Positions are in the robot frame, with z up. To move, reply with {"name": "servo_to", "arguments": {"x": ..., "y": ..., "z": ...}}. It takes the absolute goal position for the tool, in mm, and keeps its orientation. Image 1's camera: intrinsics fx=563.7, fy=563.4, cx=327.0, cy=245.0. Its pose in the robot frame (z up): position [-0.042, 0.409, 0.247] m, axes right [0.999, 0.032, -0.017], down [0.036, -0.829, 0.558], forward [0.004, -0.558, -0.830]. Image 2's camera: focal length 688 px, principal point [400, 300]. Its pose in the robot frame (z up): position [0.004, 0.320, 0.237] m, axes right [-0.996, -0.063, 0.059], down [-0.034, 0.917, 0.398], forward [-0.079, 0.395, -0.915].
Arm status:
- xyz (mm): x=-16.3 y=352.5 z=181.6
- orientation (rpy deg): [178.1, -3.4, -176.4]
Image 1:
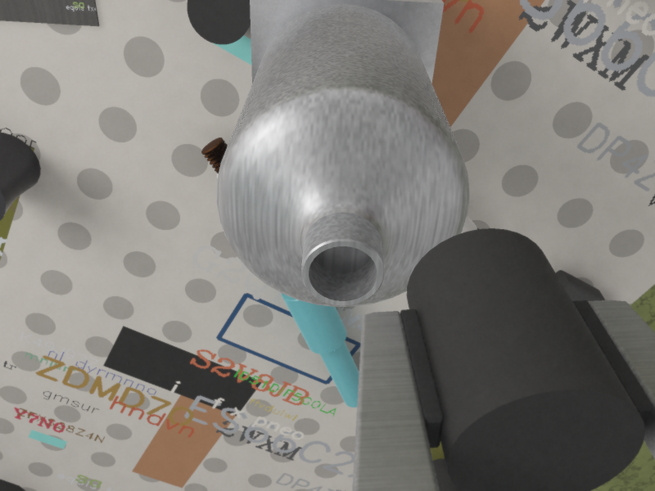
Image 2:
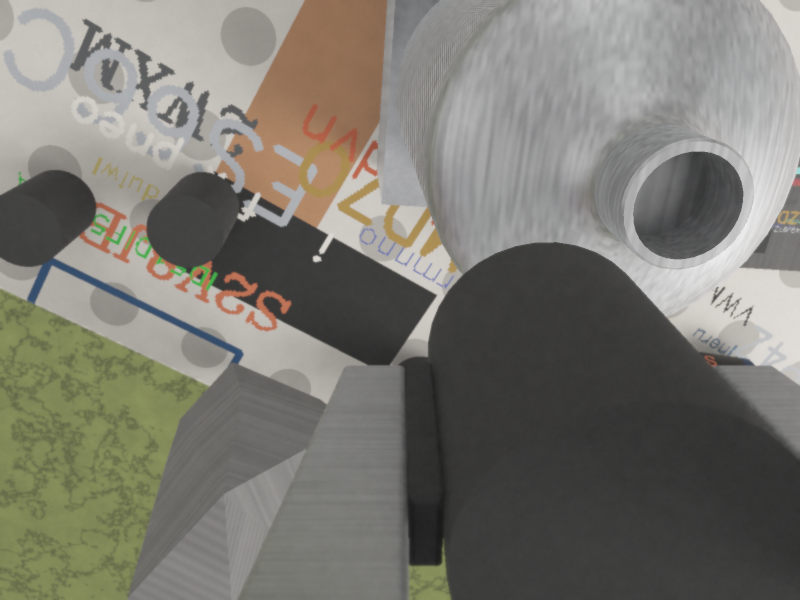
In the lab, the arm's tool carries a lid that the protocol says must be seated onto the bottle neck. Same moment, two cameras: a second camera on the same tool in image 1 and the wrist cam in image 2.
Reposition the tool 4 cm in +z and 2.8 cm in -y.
{"name": "servo_to", "arguments": {"x": -16.3, "y": 324.5, "z": 221.6}}
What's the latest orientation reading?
[178.1, -3.4, -176.4]
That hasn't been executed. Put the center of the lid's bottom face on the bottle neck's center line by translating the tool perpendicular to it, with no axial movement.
{"name": "servo_to", "arguments": {"x": -37.7, "y": 341.1, "z": 181.6}}
